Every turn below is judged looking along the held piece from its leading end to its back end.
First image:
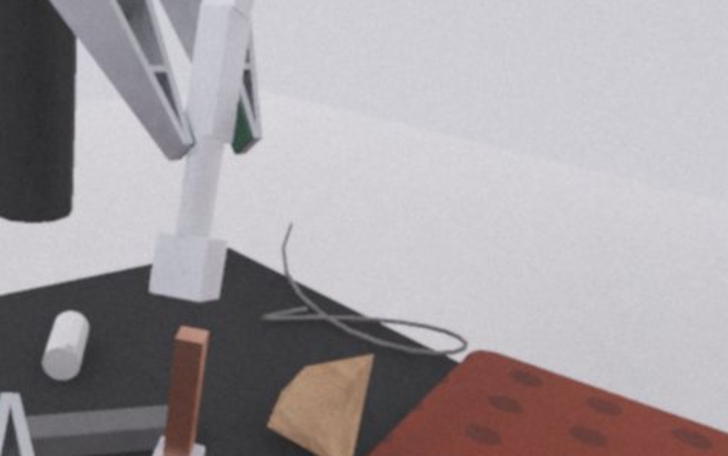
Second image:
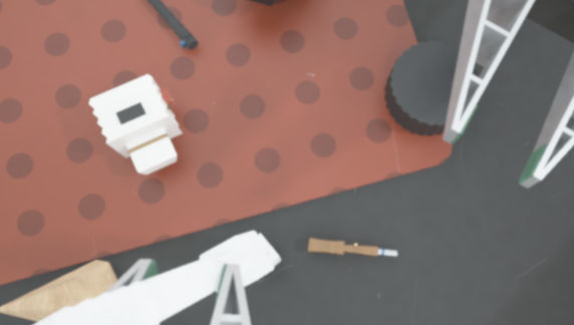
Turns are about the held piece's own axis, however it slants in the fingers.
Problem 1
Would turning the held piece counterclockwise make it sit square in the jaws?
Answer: yes

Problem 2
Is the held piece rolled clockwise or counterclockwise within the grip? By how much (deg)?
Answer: clockwise, 31 deg

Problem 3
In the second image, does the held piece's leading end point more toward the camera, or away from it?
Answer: away
